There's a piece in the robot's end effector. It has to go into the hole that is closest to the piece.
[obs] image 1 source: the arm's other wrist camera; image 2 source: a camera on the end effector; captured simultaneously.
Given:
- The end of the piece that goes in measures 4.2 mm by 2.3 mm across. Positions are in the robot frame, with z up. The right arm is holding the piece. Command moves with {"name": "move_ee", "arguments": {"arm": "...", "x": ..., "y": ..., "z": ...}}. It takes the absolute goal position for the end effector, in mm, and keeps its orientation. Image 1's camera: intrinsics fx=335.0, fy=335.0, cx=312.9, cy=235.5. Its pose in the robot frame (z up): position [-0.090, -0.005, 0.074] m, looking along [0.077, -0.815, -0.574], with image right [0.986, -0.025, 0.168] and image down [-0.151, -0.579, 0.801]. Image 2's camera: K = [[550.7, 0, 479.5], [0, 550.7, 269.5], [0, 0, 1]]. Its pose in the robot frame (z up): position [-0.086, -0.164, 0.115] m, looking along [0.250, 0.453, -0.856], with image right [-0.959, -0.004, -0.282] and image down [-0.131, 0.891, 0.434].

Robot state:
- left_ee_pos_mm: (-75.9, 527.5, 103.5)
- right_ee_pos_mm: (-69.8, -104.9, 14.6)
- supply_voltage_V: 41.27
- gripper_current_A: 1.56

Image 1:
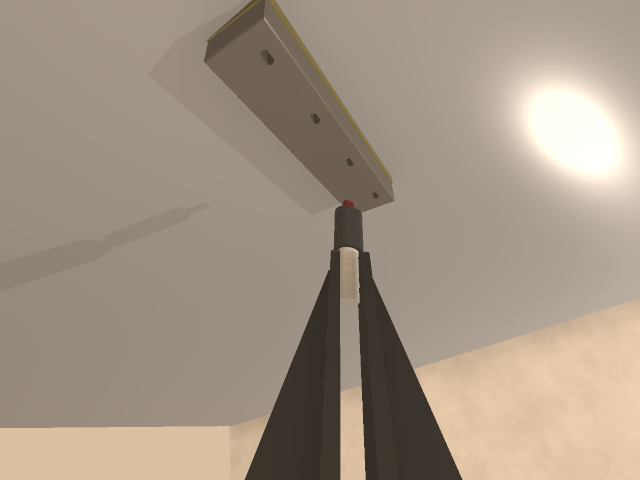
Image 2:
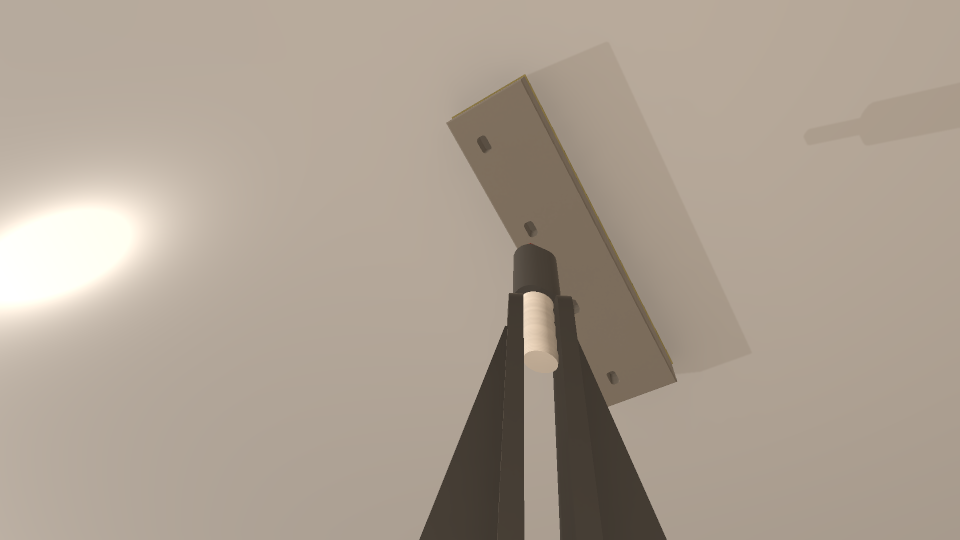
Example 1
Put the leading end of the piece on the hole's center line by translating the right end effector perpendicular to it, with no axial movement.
{"name": "move_ee", "arguments": {"arm": "right", "x": -67.8, "y": -103.6, "z": 15.0}}
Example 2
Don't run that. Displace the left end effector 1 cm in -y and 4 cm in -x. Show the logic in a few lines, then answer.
Now at (-75.9, 527.5, 103.5)
Move by (-40.0, -10.0, 0.0)
x: -75.9 - 40.0 = -115.9
y: 527.5 - 10.0 = 517.5
z: 103.5 + 0.0 = 103.5
Final answer: {"name": "move_ee", "arguments": {"arm": "left", "x": -115.9, "y": 517.5, "z": 103.5}}
